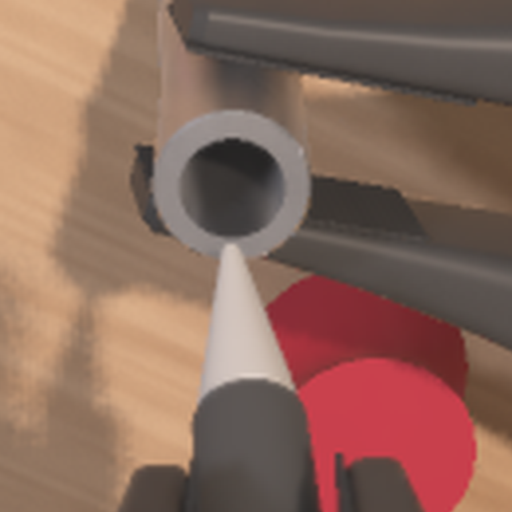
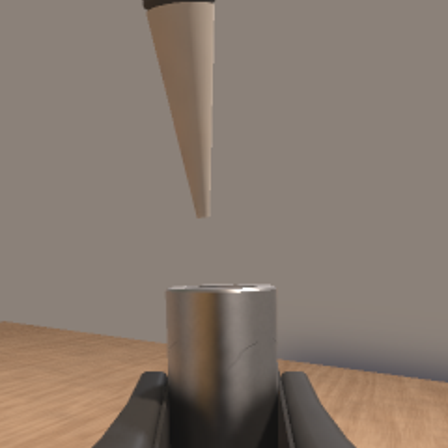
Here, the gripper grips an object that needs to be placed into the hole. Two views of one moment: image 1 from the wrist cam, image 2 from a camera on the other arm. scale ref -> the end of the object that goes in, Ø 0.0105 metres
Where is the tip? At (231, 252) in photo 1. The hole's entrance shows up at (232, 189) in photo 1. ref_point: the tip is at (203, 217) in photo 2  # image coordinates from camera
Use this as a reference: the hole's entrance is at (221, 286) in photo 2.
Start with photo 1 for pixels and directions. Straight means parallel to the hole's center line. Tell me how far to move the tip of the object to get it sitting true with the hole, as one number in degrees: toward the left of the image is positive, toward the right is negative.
-3°
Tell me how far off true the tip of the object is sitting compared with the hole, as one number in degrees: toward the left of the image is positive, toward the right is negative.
3°
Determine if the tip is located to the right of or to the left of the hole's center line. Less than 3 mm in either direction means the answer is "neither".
neither
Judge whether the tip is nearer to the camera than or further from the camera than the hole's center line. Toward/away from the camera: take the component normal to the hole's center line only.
further
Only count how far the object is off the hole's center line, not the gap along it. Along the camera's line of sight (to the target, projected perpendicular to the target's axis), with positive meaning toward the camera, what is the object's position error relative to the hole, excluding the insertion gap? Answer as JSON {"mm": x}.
{"mm": -2.7}
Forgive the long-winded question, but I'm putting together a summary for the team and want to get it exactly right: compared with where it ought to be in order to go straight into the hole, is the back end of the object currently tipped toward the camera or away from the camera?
Away
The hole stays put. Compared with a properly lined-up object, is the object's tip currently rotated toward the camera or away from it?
The tip is rotated 6° toward the camera.
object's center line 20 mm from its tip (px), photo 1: (242, 353)
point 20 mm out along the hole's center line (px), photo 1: (232, 263)
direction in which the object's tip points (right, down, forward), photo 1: [-0.06, -0.63, 0.77]
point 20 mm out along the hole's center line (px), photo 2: (218, 162)
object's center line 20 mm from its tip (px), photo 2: (189, 87)
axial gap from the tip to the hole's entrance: 11.3 mm
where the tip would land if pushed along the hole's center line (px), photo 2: (205, 287)
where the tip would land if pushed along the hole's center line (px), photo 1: (231, 210)
